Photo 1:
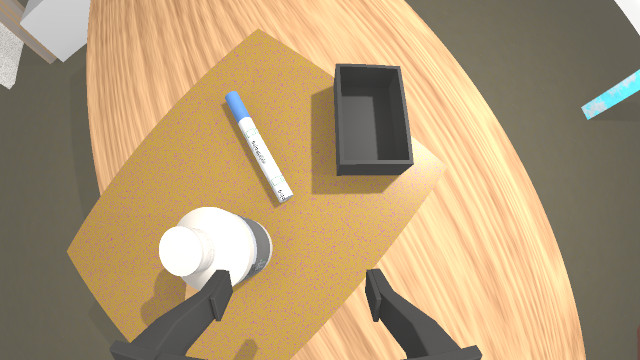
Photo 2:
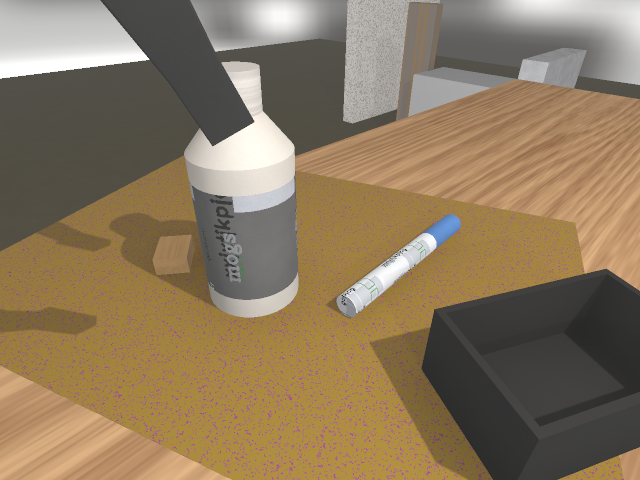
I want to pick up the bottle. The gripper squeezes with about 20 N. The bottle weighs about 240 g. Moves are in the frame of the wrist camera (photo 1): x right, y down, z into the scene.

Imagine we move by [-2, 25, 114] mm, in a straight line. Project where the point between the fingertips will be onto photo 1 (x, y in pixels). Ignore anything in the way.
[305, 263]

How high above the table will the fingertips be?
29 mm

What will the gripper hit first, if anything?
The bottle
